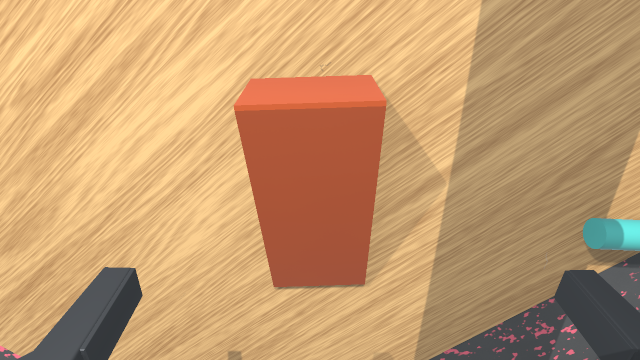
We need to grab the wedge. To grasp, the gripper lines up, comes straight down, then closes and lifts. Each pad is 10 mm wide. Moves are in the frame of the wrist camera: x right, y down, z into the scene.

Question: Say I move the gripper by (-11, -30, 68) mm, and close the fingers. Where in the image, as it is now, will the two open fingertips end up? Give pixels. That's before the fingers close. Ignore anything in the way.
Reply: (187, 172) and (436, 175)

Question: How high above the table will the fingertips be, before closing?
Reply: 19 mm

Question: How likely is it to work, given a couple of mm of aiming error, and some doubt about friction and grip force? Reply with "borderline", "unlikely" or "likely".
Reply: likely

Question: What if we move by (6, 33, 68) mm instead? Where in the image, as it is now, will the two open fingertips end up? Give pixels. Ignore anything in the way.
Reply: (226, 314) and (475, 315)

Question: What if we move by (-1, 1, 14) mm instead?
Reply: (160, 270) and (526, 272)

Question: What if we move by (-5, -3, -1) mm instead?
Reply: (119, 270) and (541, 272)
